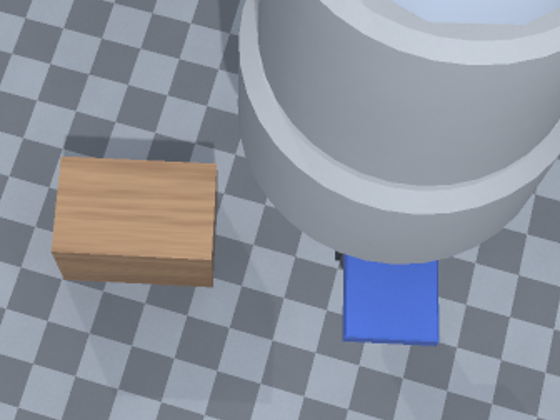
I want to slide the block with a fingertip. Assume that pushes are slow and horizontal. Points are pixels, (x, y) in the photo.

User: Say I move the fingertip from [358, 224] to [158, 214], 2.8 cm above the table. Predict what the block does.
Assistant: It slides along with almost no turn.
